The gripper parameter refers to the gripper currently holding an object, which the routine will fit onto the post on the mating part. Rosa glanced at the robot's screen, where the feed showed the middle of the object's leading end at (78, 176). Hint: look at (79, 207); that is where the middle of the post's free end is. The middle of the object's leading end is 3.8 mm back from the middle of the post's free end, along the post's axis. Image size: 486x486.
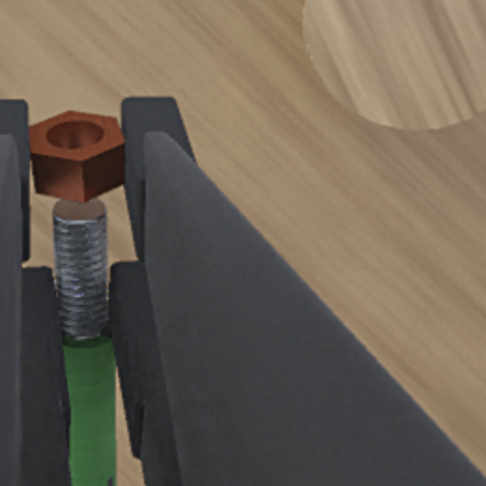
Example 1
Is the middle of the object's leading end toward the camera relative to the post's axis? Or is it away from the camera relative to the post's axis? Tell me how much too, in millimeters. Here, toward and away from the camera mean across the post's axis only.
Away, 2.0 mm
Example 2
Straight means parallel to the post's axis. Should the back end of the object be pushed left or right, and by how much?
Right, 3°
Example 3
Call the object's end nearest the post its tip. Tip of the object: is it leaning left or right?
Right.
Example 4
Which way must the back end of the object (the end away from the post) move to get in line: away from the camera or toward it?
Away from the camera
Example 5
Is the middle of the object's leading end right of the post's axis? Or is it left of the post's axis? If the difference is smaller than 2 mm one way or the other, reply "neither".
neither
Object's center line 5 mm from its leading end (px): (75, 145)
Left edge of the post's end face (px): (52, 207)
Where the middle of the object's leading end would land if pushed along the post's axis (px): (78, 200)
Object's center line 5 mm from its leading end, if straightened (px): (77, 144)
